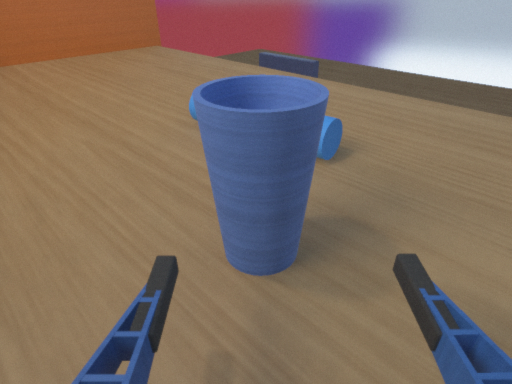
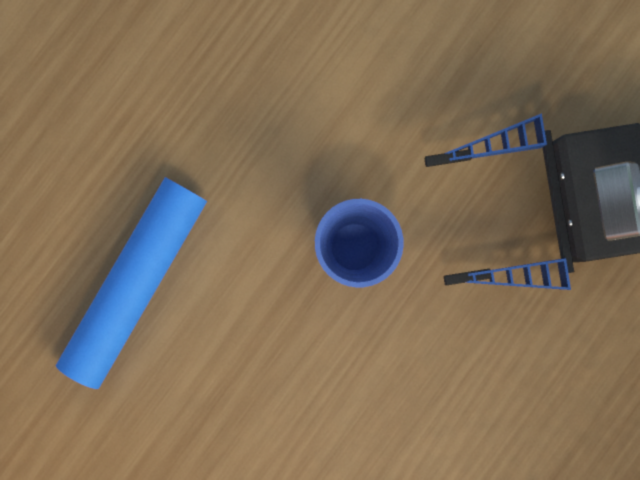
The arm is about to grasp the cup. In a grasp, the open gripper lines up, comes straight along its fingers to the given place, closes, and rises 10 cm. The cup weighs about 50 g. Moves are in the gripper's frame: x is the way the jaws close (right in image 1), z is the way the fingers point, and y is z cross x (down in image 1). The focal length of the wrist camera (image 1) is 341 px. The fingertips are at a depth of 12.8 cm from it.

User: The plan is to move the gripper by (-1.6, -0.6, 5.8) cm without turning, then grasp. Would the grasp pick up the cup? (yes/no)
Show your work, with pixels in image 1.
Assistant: Open fingertips: (167, 174) and (325, 173)
Their height above the table: 5.2 cm
Way in: clear.
The fingers overlap it by 2.5 cm from their tips.
Width at the pads: 5.2 cm
Once gripped, the pads press on it about 10° from head-on.
Weight: about 50 g
Center of mass: (260, 182)
The pads can hold that.
Answer: yes

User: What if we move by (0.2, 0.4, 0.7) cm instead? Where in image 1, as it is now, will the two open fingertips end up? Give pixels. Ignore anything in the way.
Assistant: (187, 259) and (391, 258)

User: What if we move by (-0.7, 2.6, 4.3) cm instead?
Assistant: (187, 242) and (343, 241)
